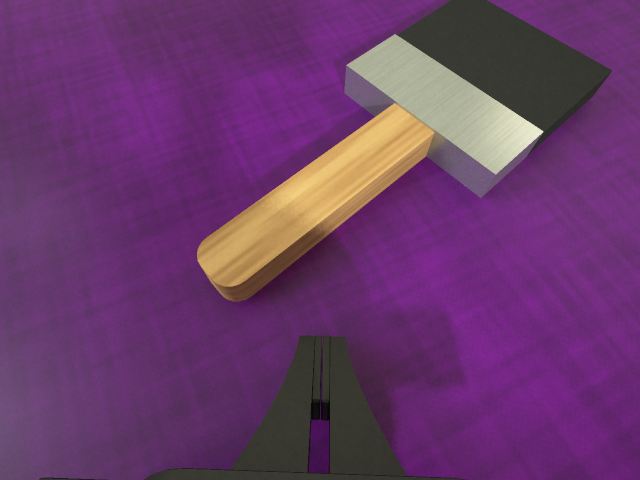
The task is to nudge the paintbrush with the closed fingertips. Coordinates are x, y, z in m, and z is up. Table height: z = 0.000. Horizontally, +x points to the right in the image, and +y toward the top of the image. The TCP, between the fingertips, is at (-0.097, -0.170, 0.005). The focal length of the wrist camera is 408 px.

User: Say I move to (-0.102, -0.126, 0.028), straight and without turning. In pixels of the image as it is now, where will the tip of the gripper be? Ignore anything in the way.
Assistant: (304, 155)

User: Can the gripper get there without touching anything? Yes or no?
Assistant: Yes
